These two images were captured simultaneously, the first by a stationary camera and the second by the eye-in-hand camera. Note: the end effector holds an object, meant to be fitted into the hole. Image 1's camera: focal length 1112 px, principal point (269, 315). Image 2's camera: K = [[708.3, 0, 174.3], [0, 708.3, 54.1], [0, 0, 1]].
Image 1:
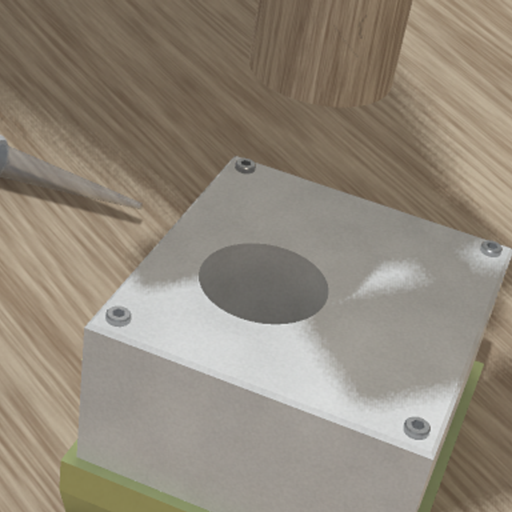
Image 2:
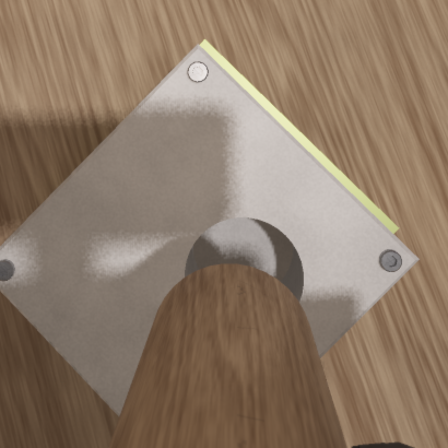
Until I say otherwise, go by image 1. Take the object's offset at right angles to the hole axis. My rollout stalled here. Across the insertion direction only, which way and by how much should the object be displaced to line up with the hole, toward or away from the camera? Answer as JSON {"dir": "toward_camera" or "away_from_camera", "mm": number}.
{"dir": "away_from_camera", "mm": 0.7}

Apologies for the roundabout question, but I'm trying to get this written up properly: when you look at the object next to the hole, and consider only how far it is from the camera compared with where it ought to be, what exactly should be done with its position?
Move it farther from the camera

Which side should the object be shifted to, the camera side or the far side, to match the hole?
The far side, 0.7 mm.

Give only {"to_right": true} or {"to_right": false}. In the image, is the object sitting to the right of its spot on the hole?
{"to_right": true}

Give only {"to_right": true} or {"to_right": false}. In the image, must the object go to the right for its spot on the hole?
{"to_right": false}

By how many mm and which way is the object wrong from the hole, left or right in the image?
3.7 mm right
